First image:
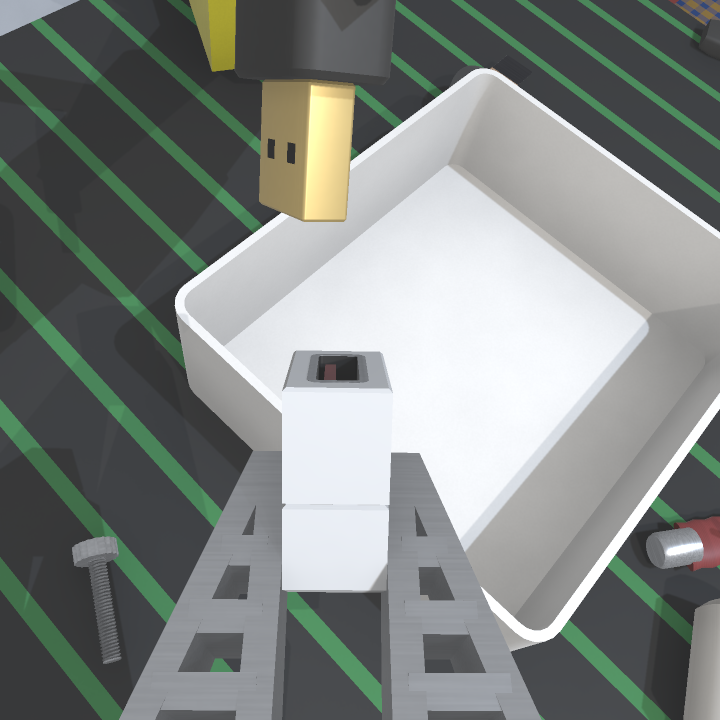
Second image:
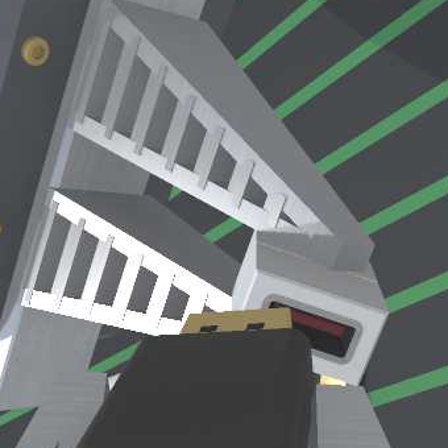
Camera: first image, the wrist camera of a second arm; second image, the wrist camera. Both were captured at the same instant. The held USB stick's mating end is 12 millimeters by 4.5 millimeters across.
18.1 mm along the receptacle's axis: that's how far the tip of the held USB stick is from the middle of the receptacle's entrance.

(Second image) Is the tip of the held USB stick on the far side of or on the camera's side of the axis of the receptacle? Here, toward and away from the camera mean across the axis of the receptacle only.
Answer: camera's side
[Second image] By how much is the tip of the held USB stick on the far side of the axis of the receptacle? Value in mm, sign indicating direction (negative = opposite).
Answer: -7.7
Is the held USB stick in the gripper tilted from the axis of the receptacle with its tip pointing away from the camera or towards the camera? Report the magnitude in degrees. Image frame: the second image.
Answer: 0 degrees
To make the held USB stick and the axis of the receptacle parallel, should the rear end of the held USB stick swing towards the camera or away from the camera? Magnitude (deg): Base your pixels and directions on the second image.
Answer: 0 degrees
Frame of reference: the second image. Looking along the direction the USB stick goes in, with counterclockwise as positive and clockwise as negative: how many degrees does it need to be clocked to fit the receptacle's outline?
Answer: -25°
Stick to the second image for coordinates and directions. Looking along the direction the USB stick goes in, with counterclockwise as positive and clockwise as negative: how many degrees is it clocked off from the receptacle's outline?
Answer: 25°
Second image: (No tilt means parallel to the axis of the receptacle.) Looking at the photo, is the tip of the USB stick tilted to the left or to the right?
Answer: To the right.
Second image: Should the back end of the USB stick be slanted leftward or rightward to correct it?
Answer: It should be slanted rightward.
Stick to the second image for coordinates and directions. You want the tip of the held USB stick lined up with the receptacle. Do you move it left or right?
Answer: right
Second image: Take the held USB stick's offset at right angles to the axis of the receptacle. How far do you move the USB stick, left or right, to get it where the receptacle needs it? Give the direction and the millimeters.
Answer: 8.4 mm right
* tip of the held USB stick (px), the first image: (300, 212)
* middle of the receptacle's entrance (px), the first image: (337, 367)
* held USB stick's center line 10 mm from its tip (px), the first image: (305, 104)
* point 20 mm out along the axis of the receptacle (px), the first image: (340, 193)
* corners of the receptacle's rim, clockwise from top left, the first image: (318, 355), (357, 356), (359, 381), (315, 380)
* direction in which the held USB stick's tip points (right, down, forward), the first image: [-0.07, 0.94, 0.32]
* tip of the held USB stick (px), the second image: (241, 327)
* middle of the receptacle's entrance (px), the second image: (308, 329)
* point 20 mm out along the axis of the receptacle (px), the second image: (316, 391)
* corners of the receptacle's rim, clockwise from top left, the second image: (271, 299), (356, 328), (344, 358), (259, 331)
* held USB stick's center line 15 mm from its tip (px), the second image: (221, 381)
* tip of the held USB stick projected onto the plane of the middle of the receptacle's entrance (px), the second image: (243, 279)
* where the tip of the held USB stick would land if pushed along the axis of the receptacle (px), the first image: (299, 391)
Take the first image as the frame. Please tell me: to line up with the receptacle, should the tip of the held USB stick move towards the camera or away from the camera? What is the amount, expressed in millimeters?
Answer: 10.6 mm away
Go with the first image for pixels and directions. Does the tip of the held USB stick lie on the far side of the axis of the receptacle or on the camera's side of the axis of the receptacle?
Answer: camera's side
